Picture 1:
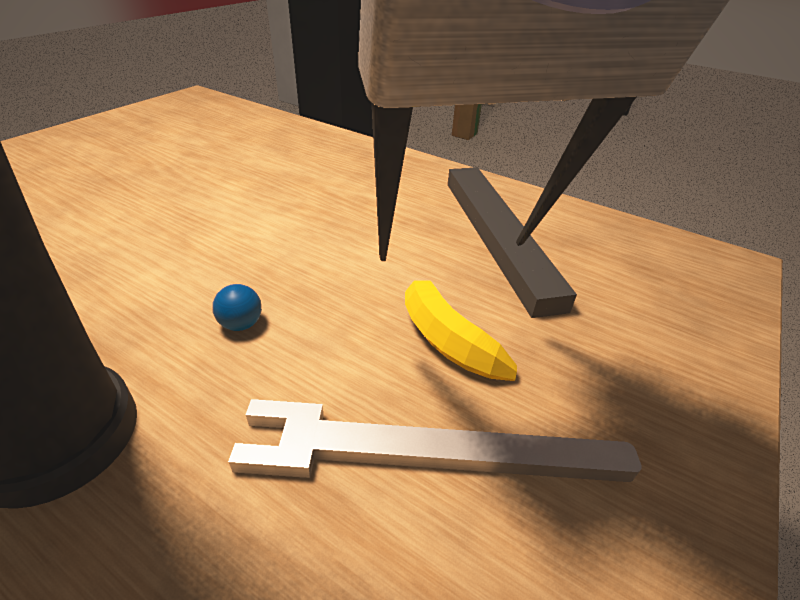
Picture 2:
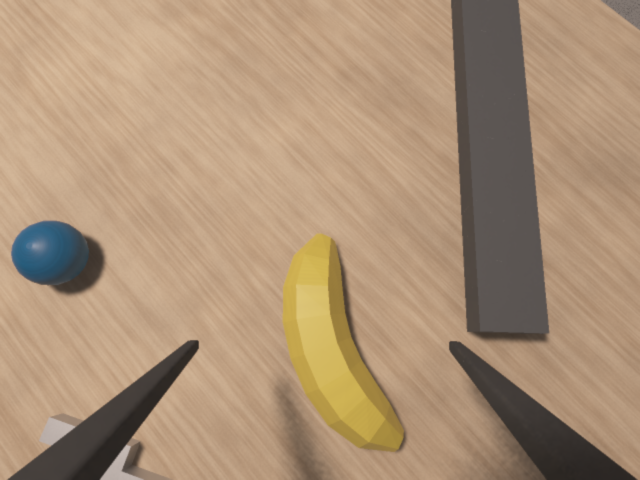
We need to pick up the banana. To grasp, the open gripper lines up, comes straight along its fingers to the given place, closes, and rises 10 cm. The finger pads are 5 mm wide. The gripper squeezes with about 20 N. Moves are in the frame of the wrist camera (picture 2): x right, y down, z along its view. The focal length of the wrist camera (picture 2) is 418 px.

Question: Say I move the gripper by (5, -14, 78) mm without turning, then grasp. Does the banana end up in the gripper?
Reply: Yes.

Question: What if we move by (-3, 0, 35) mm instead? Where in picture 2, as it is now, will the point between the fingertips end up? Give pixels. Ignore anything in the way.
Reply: (315, 325)

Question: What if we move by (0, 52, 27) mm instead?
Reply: (323, 448)
